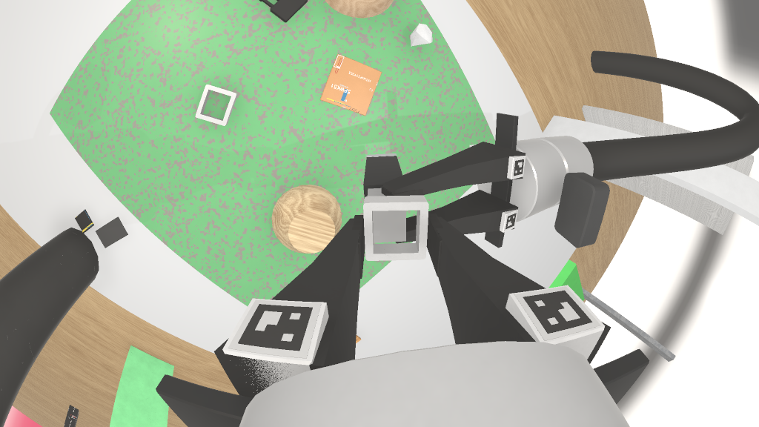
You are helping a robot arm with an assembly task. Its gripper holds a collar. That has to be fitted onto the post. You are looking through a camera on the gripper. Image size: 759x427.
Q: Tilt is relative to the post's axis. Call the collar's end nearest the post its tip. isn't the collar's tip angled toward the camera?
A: no
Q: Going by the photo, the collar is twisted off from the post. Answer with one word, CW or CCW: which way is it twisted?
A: CW
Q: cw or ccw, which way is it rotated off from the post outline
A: cw
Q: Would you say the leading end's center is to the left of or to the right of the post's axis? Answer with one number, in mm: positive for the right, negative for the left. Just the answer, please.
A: 4.7
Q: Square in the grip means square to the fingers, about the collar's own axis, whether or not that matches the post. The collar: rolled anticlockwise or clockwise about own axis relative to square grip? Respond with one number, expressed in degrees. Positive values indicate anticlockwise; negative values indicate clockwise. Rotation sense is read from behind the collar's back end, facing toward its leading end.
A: 0
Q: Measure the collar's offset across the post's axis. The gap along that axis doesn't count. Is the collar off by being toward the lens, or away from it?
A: Toward the lens, 4.1 mm.
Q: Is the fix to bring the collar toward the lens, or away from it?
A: Away from the lens, 4.1 mm.
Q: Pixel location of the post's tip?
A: (387, 225)
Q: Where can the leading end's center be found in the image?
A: (394, 223)
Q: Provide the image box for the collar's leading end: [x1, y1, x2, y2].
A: [364, 195, 424, 250]
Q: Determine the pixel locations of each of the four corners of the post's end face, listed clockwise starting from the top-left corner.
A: (366, 209), (406, 207), (406, 241), (369, 243)
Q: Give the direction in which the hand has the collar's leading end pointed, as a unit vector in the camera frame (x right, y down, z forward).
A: [0.00, -0.34, 0.94]
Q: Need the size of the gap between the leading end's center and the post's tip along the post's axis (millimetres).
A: 6.1 mm
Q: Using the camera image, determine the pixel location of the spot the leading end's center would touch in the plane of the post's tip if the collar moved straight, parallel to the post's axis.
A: (394, 219)
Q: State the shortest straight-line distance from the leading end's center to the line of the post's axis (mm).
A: 6.2 mm
